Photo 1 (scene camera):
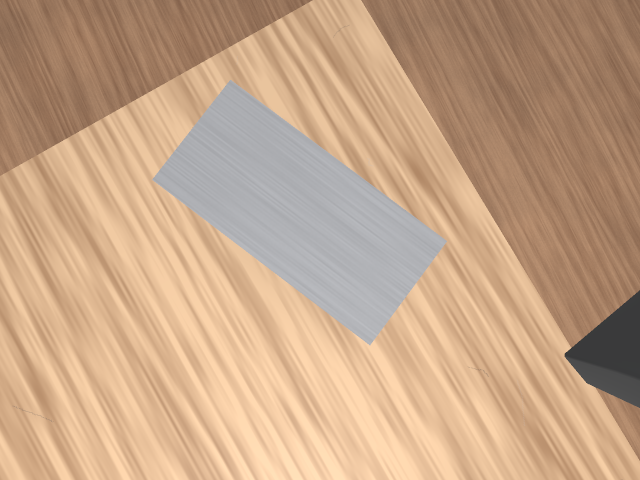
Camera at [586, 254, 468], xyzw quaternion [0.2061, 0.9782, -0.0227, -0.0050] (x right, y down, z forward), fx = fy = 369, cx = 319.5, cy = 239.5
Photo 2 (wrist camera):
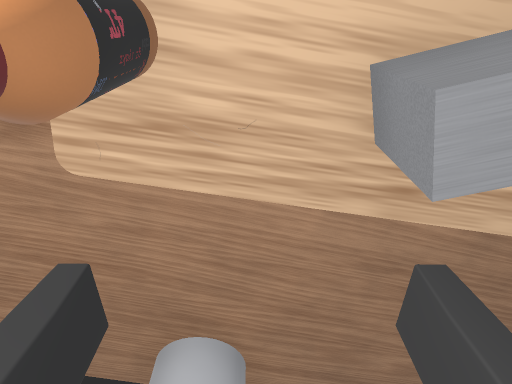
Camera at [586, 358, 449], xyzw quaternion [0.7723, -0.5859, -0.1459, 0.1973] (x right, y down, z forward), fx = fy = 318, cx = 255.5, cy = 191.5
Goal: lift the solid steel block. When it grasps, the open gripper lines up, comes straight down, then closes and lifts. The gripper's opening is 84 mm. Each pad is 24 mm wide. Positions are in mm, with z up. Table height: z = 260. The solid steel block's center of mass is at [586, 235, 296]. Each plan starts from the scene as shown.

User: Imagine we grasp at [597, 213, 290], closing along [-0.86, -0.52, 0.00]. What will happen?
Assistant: It swings in the fingers, since they grip too far from its center of mass.

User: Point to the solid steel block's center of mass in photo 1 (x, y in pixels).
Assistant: [303, 220]

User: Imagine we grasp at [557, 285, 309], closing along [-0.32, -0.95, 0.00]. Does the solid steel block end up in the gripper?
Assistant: No
